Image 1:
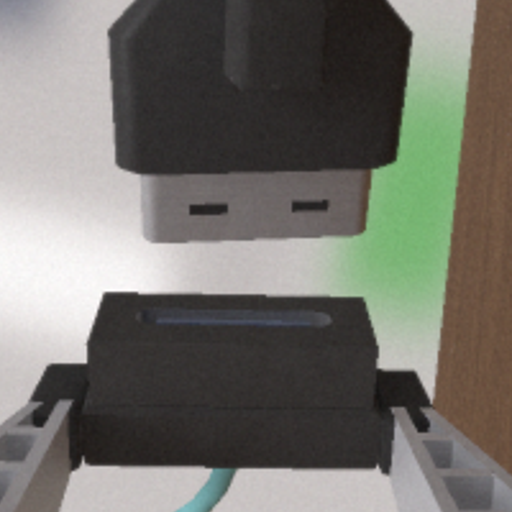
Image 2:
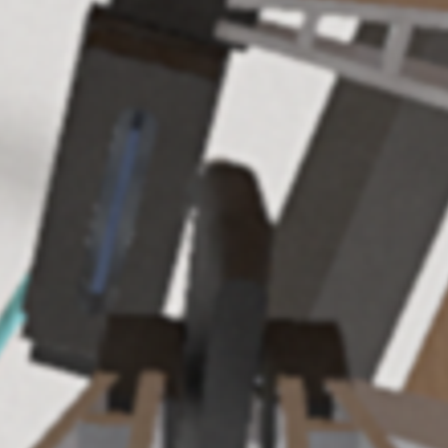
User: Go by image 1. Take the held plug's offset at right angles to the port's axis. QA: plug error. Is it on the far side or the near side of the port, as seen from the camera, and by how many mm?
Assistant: Near side, 13.9 mm
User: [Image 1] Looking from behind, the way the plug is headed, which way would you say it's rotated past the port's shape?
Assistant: Counterclockwise.
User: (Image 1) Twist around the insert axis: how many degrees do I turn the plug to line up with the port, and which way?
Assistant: 8°, clockwise
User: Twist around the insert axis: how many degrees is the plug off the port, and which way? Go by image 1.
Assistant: 8°, counterclockwise
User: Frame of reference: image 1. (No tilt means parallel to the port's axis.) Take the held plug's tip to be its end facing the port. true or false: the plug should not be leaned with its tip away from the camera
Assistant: true
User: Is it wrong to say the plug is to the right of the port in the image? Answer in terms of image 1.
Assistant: No
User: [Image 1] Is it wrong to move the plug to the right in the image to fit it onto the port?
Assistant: Yes
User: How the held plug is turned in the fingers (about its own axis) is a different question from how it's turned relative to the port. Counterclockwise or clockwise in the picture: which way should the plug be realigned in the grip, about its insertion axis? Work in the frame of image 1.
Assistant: counterclockwise
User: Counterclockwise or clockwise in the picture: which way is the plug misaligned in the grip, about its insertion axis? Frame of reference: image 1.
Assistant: clockwise
